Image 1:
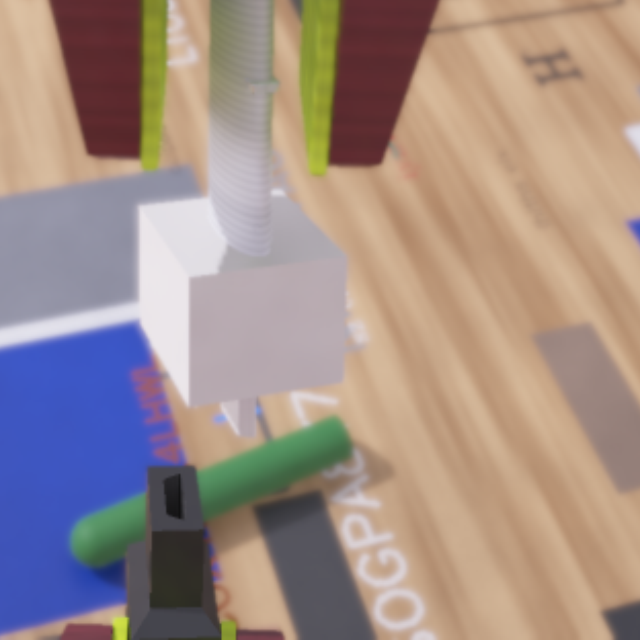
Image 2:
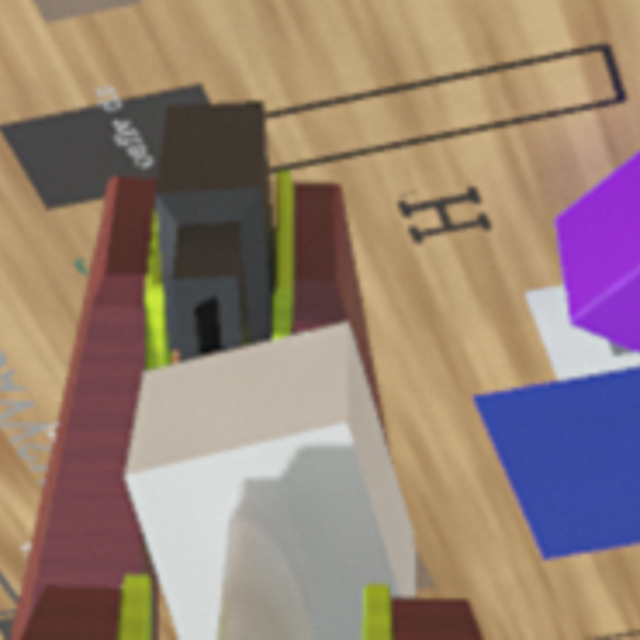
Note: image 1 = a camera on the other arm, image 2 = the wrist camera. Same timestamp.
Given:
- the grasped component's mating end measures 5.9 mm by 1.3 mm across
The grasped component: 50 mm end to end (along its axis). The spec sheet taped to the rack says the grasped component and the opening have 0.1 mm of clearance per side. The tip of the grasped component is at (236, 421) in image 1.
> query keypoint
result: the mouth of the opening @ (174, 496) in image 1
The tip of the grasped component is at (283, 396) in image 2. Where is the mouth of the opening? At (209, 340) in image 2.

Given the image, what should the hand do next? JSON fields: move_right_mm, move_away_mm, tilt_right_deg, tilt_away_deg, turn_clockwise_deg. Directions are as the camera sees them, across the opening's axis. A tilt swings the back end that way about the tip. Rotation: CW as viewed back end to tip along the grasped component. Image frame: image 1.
{"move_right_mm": -4.8, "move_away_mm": -0.5, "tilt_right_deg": 2, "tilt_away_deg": -1, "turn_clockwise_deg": 12}
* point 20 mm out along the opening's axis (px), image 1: (181, 272)
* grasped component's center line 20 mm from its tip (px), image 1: (239, 188)
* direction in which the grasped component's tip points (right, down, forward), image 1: [0.00, 0.97, 0.25]
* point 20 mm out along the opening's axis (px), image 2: (194, 534)
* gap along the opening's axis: 6.9 mm
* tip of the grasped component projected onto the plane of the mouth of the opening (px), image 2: (284, 336)
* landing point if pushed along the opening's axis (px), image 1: (233, 495)
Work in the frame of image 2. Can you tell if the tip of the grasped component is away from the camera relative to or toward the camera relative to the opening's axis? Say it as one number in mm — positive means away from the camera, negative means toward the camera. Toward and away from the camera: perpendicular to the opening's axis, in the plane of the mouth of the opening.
-0.5
